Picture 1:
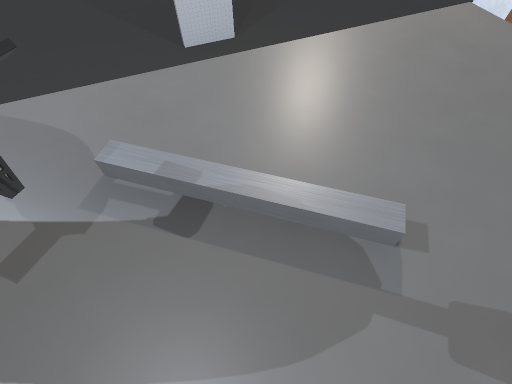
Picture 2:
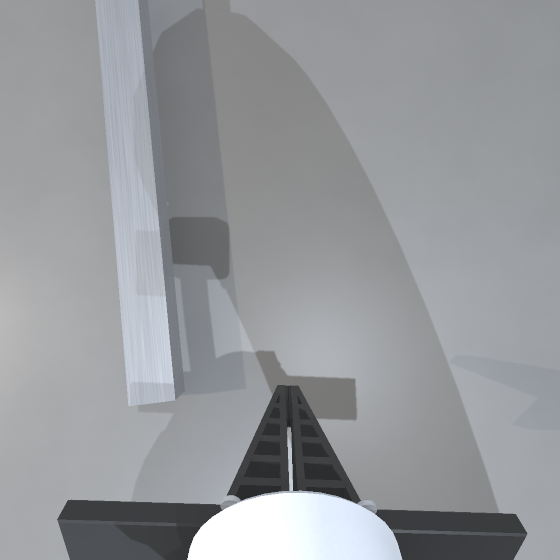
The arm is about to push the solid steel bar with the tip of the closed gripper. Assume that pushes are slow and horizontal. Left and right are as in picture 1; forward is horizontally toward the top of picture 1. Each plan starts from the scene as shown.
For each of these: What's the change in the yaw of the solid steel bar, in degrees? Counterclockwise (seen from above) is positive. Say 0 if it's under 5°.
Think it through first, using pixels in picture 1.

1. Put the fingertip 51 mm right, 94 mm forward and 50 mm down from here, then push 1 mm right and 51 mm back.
Center of mass: (240, 188)
Path: (155, 140) to (145, 184)
Looking along the push, its line passes 80 mm right of the center of mass.
Pushing on the right turns it counterclockwise.
Answer: 13

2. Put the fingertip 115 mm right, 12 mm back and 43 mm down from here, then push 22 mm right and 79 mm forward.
Center of mass: (240, 188)
Path: (212, 240) to (245, 156)
Looking along the push, its line passes 5 mm left of the center of mass.
Pushing on the left turns it clockwise.
Answer: -23
